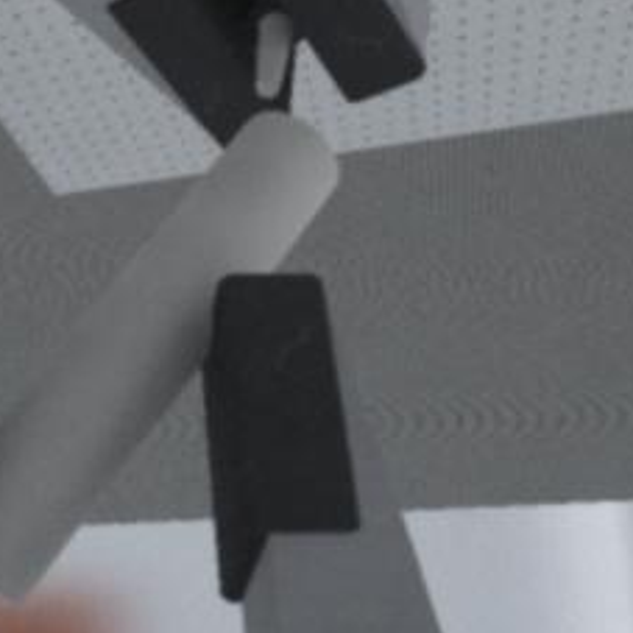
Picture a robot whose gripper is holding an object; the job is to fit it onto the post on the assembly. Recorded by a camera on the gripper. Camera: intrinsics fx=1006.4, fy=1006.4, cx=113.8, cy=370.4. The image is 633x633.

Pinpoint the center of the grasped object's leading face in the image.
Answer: (291, 154)

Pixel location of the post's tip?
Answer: (267, 89)

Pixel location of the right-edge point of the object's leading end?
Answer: (339, 176)

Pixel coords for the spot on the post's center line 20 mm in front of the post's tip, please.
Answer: (245, 247)

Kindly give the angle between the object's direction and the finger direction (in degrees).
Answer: 36°

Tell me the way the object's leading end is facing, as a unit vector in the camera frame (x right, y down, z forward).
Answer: [0.57, -0.72, 0.39]

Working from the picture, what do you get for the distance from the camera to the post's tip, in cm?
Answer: 10.4 cm

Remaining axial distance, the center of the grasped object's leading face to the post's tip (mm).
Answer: 5 mm

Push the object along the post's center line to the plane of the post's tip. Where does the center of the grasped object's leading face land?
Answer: (295, 118)

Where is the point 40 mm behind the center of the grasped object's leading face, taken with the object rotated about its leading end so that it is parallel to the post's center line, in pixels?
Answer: (247, 529)

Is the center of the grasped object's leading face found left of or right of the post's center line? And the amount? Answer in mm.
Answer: Right, 3 mm

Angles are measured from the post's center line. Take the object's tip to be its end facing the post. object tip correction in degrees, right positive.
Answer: -25

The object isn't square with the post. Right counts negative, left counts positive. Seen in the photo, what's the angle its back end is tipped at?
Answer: 25°

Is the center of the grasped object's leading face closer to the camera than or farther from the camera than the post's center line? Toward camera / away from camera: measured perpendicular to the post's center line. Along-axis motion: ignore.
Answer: Farther

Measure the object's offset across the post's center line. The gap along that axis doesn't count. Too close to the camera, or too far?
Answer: Too far.

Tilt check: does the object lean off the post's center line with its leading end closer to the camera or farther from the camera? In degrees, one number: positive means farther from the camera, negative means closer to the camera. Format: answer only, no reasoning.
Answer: -2

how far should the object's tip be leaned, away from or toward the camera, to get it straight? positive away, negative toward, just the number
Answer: +2°
